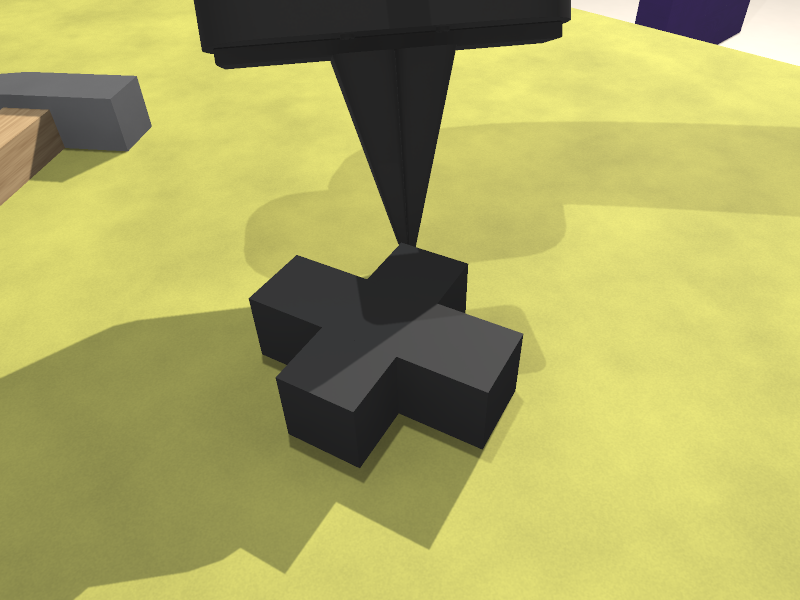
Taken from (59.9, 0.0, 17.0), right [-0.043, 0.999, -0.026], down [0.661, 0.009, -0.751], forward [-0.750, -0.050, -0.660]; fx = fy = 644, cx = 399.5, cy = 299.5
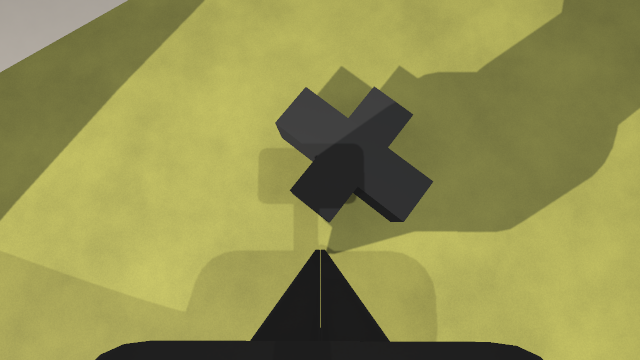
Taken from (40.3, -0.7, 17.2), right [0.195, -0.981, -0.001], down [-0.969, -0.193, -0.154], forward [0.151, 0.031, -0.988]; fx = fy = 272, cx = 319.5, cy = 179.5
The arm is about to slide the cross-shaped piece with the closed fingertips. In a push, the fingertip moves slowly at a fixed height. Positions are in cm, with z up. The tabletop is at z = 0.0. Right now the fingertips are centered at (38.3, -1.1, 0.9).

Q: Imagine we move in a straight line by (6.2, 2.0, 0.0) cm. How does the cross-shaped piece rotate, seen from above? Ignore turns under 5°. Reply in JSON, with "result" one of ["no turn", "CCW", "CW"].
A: {"result": "CW"}
